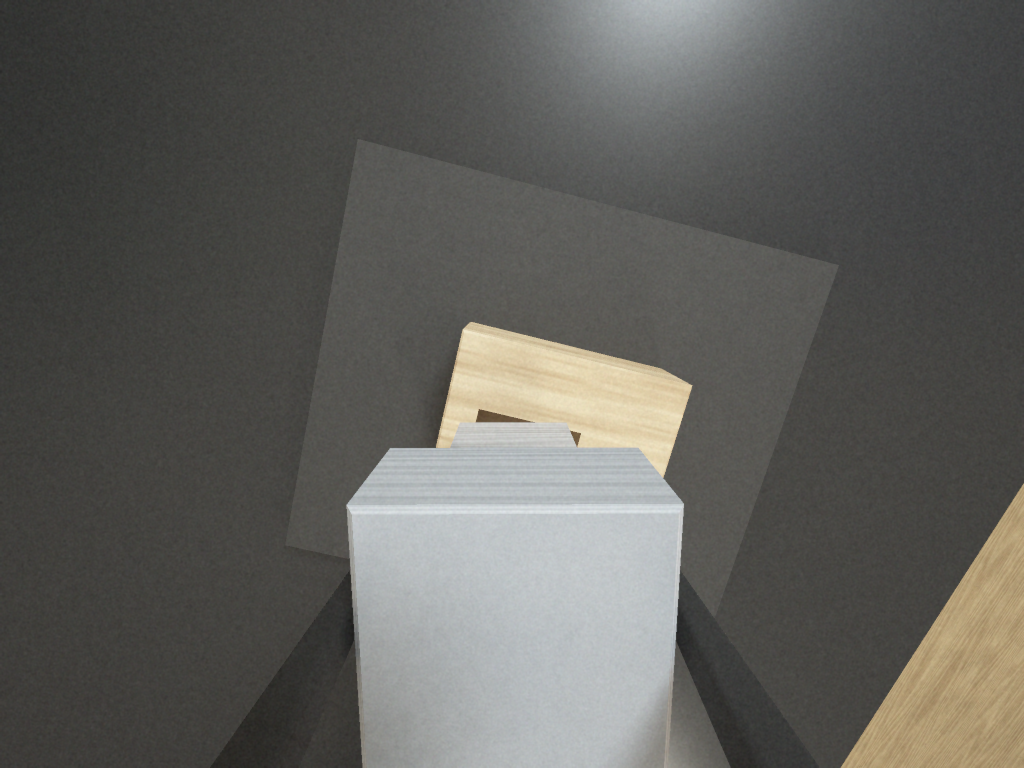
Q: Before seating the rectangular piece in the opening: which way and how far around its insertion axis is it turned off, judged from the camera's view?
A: counterclockwise 14°

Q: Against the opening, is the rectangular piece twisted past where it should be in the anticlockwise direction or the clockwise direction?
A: anticlockwise

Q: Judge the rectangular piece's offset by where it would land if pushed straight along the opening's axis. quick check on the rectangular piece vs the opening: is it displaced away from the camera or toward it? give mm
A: toward the camera, 4.1 mm

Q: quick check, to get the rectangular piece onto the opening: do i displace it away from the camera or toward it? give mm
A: away from the camera, 4.1 mm

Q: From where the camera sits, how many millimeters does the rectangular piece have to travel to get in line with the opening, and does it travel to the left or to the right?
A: 2.7 mm, to the right

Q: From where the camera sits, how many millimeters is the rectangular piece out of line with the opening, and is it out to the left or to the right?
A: 2.7 mm, to the left

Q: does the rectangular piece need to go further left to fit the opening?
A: no
